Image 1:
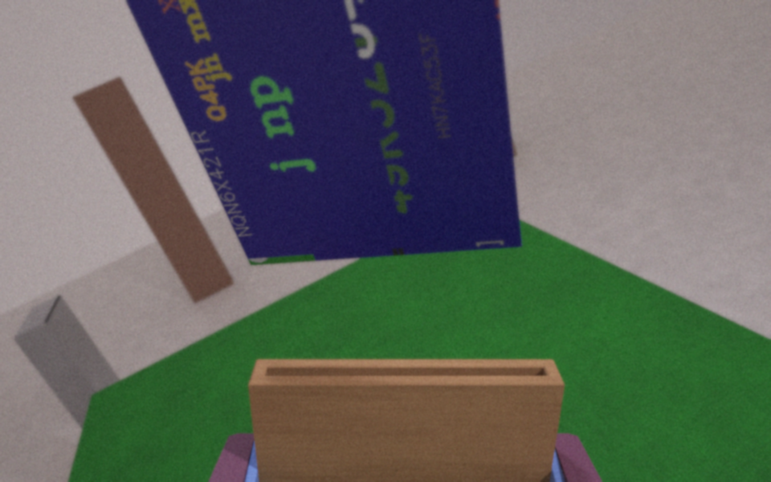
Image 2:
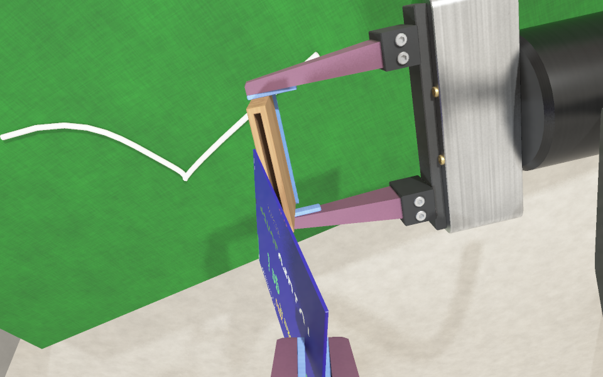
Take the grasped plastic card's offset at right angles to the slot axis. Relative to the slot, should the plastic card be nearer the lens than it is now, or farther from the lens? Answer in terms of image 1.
Nearer
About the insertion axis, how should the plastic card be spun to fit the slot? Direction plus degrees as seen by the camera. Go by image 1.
CCW 10°
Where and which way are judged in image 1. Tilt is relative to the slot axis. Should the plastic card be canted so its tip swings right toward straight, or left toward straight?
Left
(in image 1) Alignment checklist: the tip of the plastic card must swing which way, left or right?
left
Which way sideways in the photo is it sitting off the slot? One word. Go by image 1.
left
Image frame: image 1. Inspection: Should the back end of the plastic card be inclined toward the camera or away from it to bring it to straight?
The back end should be inclined 15° away from the camera.
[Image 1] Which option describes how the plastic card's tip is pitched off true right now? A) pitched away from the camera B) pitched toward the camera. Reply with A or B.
A
